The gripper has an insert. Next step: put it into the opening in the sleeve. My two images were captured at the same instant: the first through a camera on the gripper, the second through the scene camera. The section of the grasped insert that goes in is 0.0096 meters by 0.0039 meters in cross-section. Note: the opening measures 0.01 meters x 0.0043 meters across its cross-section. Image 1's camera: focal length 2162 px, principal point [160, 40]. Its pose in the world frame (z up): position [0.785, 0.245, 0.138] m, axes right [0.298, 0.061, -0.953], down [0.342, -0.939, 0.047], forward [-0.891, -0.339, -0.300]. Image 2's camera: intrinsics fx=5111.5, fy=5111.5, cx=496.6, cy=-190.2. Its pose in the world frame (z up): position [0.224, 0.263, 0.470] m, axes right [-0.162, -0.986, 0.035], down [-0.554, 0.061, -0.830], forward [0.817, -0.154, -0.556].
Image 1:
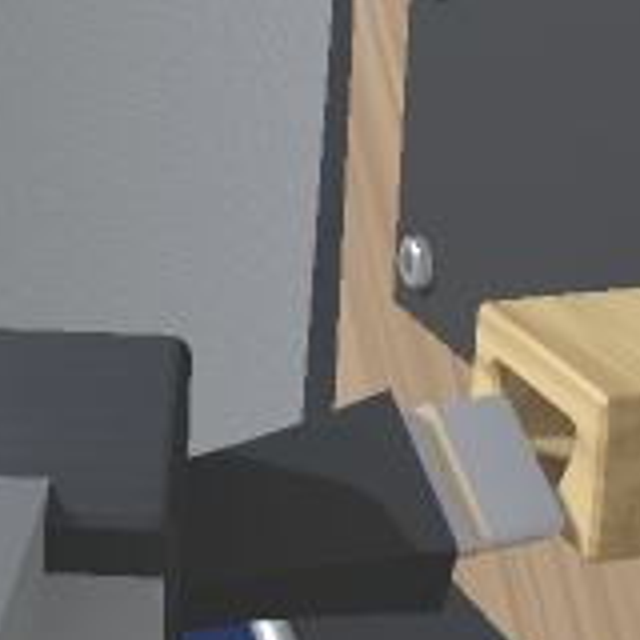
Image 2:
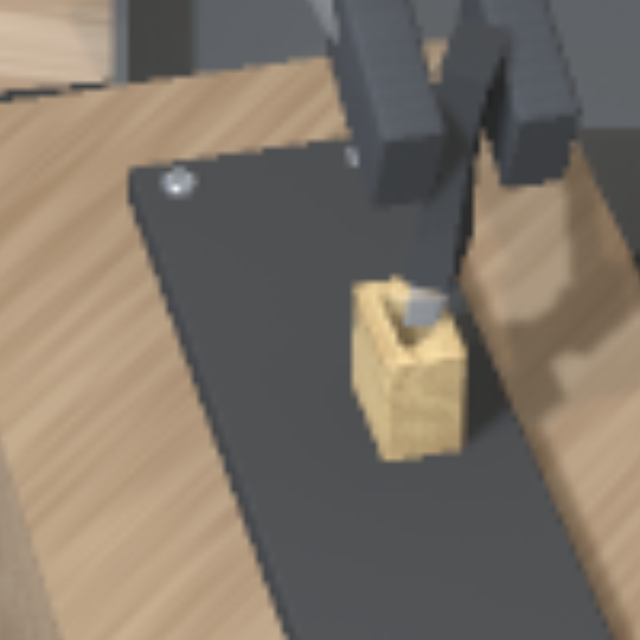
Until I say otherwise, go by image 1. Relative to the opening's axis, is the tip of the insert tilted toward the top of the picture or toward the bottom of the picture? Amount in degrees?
4° up

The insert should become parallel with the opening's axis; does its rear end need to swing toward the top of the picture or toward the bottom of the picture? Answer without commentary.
up

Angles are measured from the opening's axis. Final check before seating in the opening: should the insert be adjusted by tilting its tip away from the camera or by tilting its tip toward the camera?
It should be adjusted by tilting its tip 5° away from the camera.

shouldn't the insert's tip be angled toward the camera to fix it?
no

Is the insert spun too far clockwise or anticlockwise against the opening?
clockwise

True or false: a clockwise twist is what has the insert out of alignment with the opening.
True
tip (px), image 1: [529, 476]
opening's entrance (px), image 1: [530, 427]
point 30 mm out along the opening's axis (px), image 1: [21, 484]
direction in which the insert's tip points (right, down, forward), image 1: [0.96, -0.14, 0.23]
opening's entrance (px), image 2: [410, 317]
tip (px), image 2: [427, 306]
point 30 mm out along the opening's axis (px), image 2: [416, 116]
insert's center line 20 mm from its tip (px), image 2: [451, 176]
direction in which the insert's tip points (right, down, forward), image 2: [-0.15, 0.81, 0.56]
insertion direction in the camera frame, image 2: [-0.04, 0.83, 0.56]
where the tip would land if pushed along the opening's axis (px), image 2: [427, 308]
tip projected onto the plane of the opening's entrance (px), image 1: [536, 475]

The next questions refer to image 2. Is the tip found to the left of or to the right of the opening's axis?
right

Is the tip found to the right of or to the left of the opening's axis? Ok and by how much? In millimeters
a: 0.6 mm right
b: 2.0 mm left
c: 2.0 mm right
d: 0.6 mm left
c

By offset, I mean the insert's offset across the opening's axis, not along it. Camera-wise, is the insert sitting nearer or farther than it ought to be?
farther

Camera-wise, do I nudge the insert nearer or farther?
nearer
